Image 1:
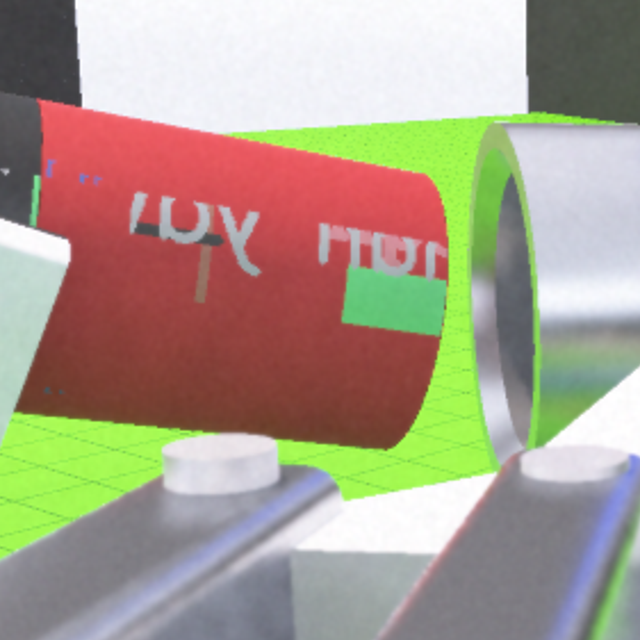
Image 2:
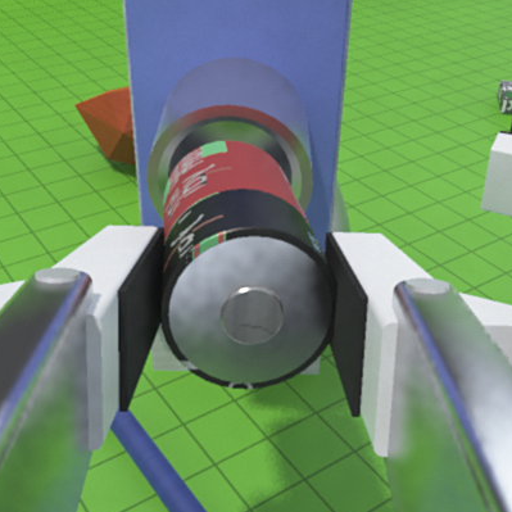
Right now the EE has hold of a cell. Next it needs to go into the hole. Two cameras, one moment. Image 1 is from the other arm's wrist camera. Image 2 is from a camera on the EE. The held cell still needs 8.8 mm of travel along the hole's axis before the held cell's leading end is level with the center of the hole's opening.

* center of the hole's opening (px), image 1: (500, 312)
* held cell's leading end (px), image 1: (403, 312)
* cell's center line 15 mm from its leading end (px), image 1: (232, 287)
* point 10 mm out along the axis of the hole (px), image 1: (390, 315)
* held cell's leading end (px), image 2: (227, 202)
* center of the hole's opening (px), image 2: (229, 183)
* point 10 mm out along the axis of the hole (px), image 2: (227, 206)
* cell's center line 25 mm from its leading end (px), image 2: (237, 248)
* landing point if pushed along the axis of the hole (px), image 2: (229, 181)
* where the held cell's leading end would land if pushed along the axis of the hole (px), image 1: (500, 309)
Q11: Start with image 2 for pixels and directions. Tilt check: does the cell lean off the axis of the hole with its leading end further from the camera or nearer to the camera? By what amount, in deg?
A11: further, 12 deg
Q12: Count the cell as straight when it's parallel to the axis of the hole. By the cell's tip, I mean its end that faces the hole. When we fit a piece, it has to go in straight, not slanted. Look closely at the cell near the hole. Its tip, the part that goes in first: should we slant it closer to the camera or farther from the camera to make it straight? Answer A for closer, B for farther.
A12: A
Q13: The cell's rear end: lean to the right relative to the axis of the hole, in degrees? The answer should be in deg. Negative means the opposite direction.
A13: +6
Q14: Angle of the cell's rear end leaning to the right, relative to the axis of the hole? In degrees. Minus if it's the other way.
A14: +6
